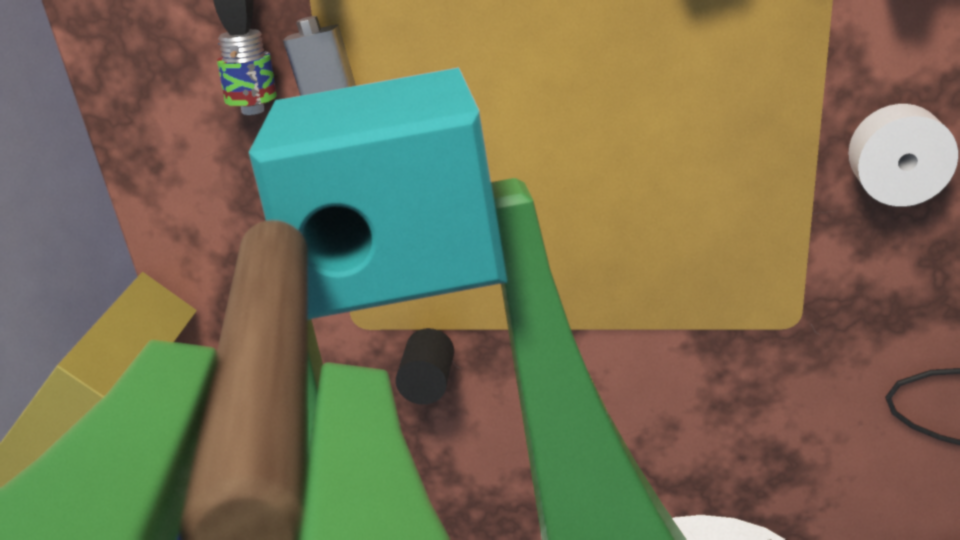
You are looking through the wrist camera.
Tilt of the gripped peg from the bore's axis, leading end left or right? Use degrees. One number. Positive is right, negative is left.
-3
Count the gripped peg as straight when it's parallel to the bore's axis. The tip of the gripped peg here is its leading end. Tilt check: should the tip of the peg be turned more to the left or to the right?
right
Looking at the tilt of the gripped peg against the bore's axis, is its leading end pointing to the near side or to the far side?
far side
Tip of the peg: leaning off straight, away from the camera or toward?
Away
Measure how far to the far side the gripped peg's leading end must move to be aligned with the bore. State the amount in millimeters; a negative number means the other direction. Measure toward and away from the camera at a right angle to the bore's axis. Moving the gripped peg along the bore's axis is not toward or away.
-3.1
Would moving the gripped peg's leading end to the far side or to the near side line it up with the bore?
near side
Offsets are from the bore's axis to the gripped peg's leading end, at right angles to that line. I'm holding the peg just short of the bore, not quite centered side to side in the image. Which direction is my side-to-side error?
Leftward.
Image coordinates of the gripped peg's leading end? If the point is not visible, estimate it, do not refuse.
(273, 250)
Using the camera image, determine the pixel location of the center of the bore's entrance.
(336, 240)
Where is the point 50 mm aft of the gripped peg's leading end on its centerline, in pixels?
(256, 413)
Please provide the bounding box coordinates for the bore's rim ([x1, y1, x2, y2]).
[301, 207, 372, 273]
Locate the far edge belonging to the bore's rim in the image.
(329, 272)
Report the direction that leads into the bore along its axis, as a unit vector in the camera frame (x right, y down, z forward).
[-0.09, -0.35, 0.93]
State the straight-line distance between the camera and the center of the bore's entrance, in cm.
14.1 cm
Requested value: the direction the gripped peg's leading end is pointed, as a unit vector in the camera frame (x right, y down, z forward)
[-0.16, -0.32, 0.93]
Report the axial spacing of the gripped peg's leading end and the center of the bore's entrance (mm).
0.6 mm
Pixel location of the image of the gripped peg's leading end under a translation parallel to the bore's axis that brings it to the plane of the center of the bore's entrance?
(274, 248)
